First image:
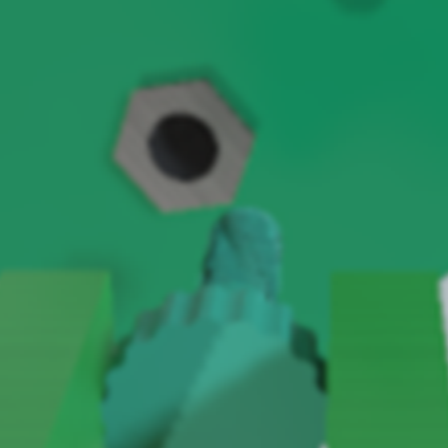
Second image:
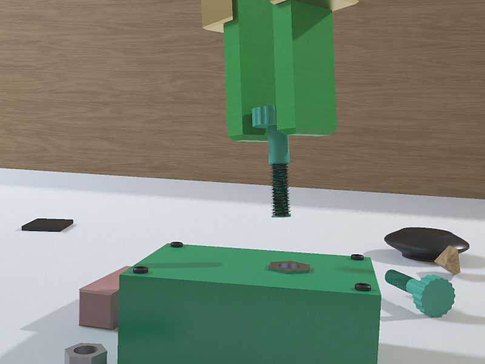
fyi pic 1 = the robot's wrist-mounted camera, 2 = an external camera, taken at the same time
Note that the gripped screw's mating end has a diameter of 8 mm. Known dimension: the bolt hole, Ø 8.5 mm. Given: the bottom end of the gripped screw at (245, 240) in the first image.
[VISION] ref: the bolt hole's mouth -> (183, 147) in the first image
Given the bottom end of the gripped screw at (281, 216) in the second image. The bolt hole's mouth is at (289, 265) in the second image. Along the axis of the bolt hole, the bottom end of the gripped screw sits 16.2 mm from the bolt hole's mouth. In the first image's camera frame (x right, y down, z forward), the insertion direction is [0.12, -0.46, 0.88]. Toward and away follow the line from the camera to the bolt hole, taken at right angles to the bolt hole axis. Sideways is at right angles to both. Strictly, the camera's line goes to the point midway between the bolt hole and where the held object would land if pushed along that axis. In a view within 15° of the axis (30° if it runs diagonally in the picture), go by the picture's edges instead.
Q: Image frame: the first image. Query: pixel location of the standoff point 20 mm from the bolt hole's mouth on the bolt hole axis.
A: (141, 207)
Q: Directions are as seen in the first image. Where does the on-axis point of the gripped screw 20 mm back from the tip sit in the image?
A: (232, 318)
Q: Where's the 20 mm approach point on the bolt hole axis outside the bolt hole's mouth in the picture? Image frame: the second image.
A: (292, 211)
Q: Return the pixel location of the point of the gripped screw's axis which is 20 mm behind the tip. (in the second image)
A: (279, 164)
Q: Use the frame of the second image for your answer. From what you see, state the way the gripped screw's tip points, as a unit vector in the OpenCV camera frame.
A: [0.04, 1.00, 0.00]
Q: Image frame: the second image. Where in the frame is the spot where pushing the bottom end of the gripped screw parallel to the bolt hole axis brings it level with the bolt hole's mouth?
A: (279, 259)
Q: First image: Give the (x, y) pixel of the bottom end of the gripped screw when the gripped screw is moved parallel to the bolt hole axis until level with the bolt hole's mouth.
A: (270, 190)
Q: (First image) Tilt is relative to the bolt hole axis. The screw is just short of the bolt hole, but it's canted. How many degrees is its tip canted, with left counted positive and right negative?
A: +6°
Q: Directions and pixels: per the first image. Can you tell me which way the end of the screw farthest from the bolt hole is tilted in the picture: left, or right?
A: Right
